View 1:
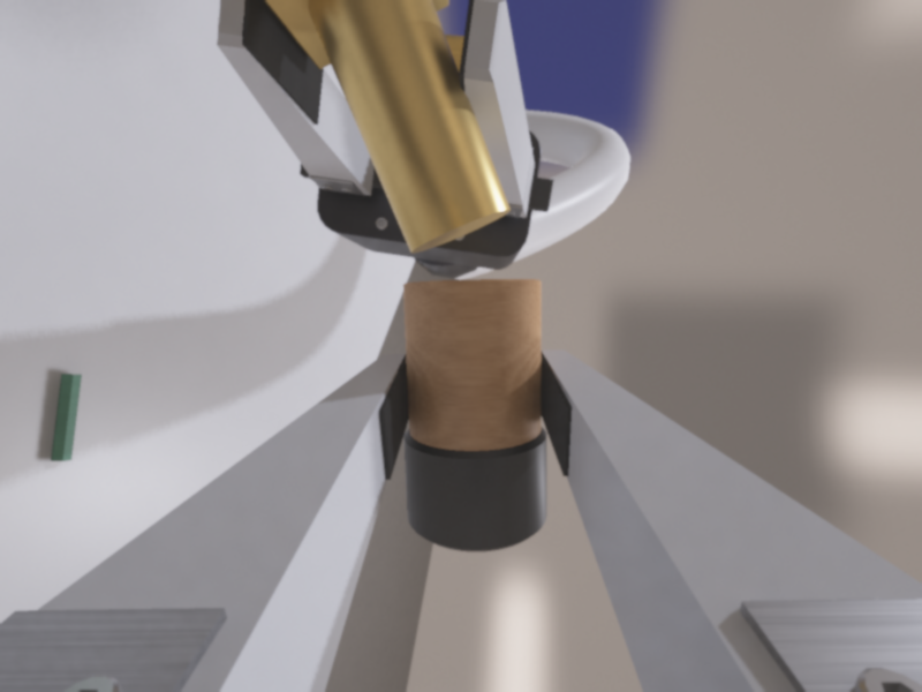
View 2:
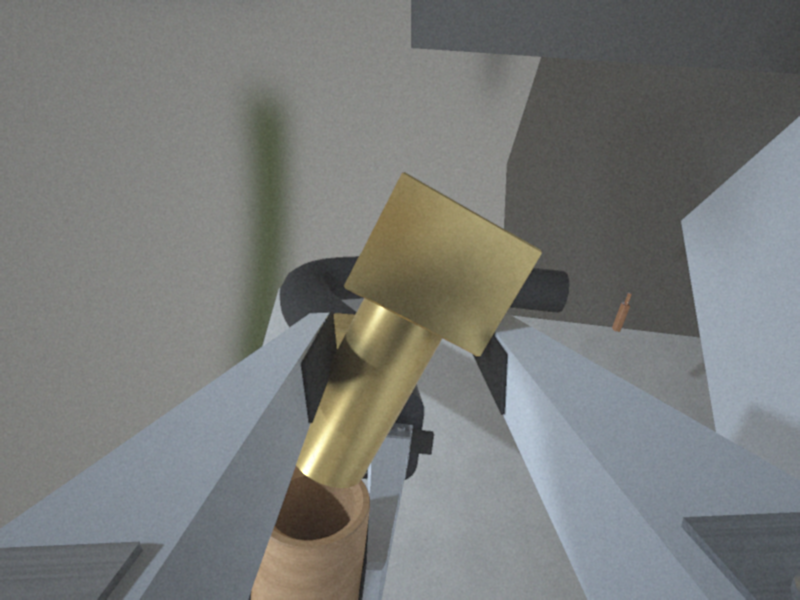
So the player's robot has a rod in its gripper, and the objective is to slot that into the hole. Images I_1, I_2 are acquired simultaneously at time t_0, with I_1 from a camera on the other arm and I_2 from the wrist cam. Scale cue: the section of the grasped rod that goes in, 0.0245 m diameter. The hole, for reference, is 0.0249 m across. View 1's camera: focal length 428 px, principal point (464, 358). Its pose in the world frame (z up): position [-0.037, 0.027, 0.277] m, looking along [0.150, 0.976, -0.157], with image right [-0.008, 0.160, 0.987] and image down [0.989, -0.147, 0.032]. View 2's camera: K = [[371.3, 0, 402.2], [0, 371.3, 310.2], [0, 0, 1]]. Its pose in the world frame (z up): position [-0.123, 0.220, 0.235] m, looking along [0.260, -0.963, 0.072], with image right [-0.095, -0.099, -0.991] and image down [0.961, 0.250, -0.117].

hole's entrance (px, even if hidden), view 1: (471, 282)
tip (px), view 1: (460, 232)
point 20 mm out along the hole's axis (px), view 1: (470, 196)
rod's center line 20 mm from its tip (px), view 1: (425, 144)
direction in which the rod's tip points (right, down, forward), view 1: [0.38, 0.91, 0.18]
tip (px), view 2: (327, 456)
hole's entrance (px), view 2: (314, 498)
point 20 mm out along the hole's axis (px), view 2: (318, 439)
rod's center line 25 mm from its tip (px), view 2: (365, 386)
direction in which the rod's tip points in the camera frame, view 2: [-0.47, 0.87, 0.16]
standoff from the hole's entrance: 11.2 mm
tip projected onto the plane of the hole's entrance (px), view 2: (324, 487)
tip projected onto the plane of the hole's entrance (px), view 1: (461, 281)

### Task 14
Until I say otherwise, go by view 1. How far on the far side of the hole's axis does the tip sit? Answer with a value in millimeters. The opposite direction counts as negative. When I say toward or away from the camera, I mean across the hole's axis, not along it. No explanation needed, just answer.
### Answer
-4.7

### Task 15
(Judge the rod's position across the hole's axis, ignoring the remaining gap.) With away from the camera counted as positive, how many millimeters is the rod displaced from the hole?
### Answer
-4.7 mm

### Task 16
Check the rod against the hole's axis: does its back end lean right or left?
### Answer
left

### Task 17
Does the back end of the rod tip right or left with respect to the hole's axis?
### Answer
left

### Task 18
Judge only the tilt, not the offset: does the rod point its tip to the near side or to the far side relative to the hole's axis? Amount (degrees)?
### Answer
3 degrees to the far side

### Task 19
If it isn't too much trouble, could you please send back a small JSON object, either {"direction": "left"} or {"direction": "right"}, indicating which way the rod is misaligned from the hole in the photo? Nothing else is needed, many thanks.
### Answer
{"direction": "left"}

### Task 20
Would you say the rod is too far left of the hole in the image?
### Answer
Yes

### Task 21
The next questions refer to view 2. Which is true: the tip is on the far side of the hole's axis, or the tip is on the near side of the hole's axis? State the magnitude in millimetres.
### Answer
4.4 mm to the far side

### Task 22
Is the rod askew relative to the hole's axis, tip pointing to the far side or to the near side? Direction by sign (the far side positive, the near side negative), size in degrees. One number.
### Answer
-1
